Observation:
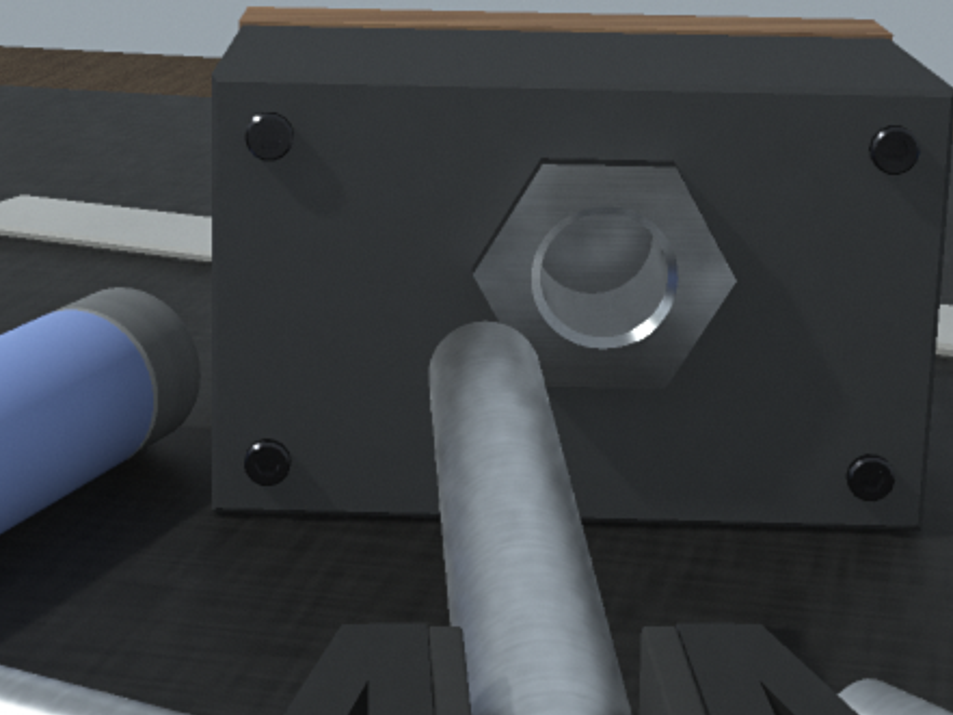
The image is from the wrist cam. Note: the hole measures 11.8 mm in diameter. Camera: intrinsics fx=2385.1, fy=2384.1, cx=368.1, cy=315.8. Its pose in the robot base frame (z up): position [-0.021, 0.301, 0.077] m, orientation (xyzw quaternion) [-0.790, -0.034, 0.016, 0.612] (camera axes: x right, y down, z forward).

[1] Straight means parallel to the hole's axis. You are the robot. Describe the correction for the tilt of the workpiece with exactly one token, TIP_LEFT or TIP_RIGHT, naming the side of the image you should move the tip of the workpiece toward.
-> TIP_RIGHT
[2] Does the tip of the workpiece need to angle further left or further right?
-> Further right
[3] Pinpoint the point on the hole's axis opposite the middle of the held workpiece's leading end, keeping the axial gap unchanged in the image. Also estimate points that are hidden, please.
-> (626, 356)
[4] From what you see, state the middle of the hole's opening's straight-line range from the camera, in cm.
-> 22.2 cm
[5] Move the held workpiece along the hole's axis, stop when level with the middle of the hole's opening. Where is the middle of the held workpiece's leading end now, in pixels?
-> (479, 294)
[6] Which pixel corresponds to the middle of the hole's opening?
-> (604, 277)
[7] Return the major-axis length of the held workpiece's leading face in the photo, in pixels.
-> 112 px
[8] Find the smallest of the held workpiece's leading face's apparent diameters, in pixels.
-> 107 px
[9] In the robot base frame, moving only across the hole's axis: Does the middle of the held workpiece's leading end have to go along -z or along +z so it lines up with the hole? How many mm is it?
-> +z, 2 mm
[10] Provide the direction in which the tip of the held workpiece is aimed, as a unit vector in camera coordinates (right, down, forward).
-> [0.00, -0.24, 0.97]
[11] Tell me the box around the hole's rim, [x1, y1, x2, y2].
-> [540, 215, 668, 339]
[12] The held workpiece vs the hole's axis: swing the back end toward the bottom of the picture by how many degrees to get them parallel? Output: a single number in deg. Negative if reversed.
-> 1
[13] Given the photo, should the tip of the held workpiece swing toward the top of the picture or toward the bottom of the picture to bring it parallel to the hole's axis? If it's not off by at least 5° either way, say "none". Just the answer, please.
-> none
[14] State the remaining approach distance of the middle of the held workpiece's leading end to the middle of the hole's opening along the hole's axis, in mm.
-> Unclear when looking along the axis: about 9 to 33 mm. A side view would settle it.
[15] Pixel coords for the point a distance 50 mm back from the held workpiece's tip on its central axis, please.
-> (522, 590)
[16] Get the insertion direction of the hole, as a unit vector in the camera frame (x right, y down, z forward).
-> [0.03, -0.25, 0.97]
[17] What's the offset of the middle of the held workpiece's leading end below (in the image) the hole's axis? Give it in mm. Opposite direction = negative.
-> 2
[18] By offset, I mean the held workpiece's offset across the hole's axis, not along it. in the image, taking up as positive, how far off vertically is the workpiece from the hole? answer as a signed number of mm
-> -2 mm
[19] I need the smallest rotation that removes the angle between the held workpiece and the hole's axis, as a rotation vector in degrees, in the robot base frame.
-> [1, 0, -2]
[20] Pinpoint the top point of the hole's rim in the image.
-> (606, 215)
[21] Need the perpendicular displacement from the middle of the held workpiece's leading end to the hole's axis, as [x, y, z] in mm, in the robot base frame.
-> [11.4, 0.5, 1.9]
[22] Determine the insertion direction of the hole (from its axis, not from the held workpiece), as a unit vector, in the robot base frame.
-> [-0.04, 1.00, 0.00]
